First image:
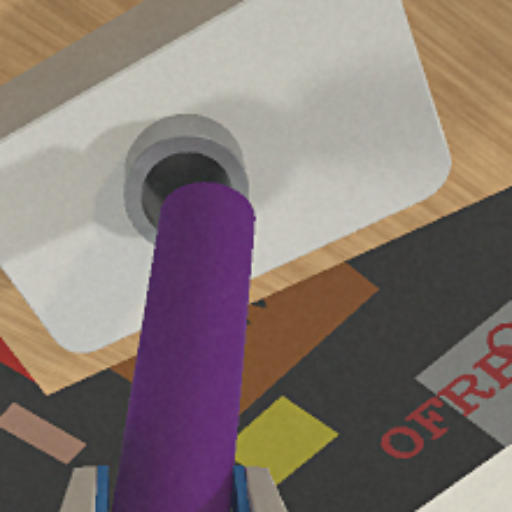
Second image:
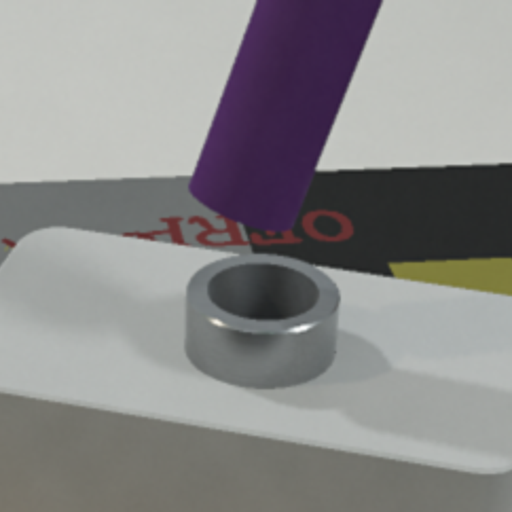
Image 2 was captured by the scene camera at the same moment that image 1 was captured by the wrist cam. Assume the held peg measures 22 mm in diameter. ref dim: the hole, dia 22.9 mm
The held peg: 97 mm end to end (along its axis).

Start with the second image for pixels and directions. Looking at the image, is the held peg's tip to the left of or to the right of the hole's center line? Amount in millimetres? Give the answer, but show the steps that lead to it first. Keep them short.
Tip at (241, 205), hole at (263, 291)
Gap along the axis ≈ 19.1 mm
Pushed straight in, it lands at (237, 290)
Its miss has a component of 25.8 px to the left
Scale that way ≈ 4.94 px/mm
Offset = 25.8 / 4.94 = 5.2 mm
=> 5.2 mm left

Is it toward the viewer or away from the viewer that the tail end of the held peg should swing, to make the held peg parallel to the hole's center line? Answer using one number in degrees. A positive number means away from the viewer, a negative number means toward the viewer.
-9

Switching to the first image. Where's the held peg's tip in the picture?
(207, 218)

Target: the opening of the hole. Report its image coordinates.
(186, 196)

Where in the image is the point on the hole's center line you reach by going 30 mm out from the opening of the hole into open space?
(192, 255)

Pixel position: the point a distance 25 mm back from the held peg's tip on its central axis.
(197, 303)

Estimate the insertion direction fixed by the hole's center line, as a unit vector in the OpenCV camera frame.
[0.00, -0.65, 0.76]

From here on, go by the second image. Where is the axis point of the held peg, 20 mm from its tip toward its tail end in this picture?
(277, 110)

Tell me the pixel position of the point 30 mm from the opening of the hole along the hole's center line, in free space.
(270, 155)

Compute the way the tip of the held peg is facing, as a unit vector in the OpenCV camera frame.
[-0.35, 0.83, 0.44]

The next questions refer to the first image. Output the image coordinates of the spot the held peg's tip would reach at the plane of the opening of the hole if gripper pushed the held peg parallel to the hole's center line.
(202, 183)

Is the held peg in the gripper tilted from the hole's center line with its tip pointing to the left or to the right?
Right

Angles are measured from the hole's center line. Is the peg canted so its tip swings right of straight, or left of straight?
Right
